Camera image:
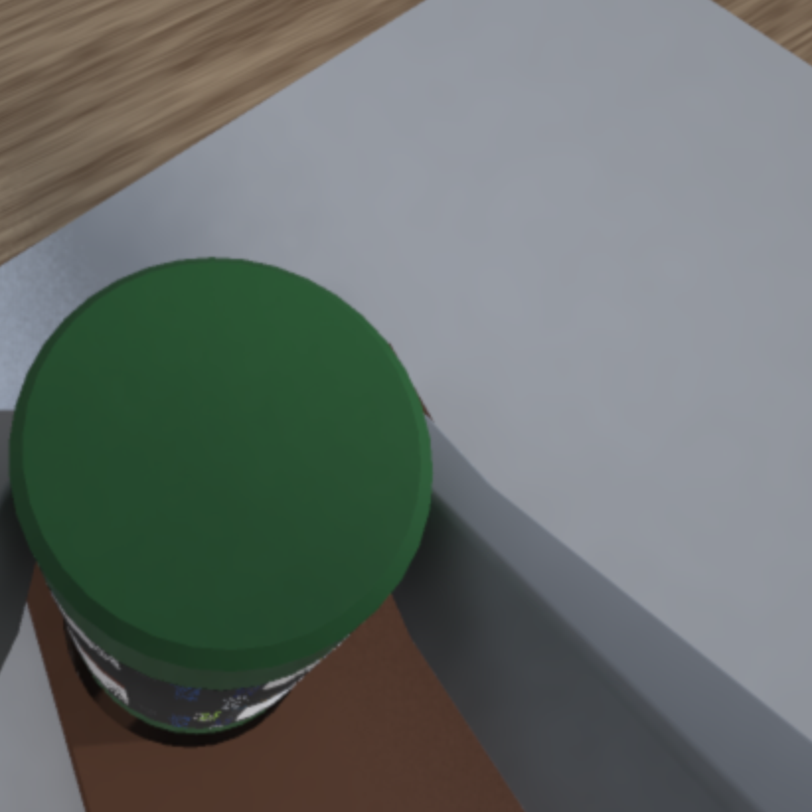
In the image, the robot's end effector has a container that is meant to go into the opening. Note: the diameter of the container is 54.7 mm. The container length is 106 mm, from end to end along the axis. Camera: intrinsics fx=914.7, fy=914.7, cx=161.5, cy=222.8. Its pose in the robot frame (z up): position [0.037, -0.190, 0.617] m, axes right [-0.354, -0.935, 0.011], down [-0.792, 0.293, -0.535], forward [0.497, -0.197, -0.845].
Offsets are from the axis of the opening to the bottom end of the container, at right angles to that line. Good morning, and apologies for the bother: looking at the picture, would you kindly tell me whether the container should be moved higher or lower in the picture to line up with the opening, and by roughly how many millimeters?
Lower, by 0.8 mm
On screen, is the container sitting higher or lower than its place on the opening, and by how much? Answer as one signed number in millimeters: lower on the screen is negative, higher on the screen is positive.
+0.8 mm
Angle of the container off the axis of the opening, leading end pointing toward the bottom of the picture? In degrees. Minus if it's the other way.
0.3
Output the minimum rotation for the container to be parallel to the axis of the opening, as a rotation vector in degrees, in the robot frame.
[0, 0, 0]
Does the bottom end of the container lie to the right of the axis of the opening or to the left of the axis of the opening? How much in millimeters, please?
Right, 1.1 mm
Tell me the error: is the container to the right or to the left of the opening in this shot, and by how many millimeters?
To the right, 1.1 millimeters
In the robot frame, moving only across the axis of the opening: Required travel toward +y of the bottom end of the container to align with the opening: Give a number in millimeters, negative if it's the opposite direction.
1.3
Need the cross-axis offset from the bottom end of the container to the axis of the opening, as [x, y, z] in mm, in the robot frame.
[-0.4, 1.3, 0.0]
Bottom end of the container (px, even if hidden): (193, 595)
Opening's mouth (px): (187, 604)
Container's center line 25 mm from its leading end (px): (197, 570)
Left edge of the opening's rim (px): (63, 604)
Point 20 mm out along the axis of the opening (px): (190, 587)
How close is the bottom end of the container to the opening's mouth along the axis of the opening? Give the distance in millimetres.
Unclear from nearly end-on: roughly 2 to 26 mm. A side view would settle it.
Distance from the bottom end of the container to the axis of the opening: 1.3 mm
